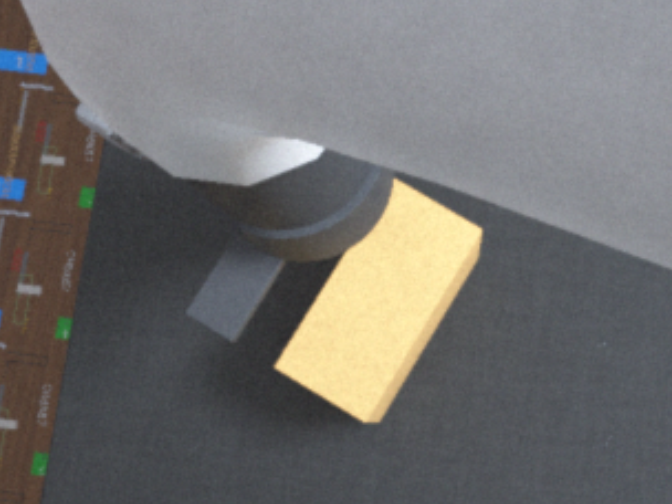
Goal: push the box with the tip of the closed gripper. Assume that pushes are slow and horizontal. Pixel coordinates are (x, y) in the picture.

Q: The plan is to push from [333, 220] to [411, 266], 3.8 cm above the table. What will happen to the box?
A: It slides, and turns clockwise by about 25° (seen from above).

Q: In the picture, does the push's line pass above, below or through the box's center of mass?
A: Above it

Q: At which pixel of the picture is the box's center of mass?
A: [385, 307]

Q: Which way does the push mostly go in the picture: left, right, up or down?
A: right
